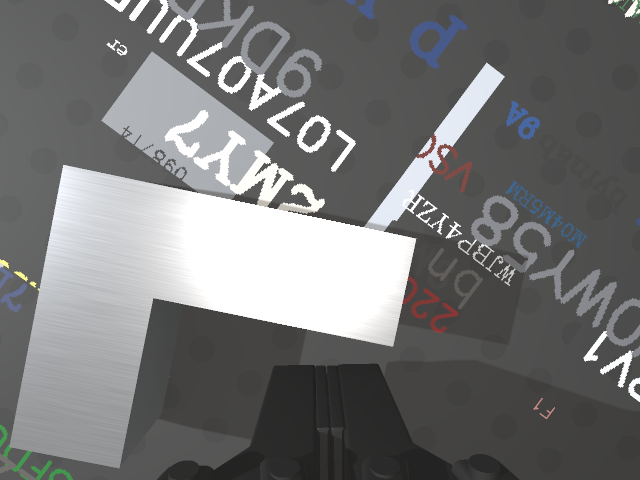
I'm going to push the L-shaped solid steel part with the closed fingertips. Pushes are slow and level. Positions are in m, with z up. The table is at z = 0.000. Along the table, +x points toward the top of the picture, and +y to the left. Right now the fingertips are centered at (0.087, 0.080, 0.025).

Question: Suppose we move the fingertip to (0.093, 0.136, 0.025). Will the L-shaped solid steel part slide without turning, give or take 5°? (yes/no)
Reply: no
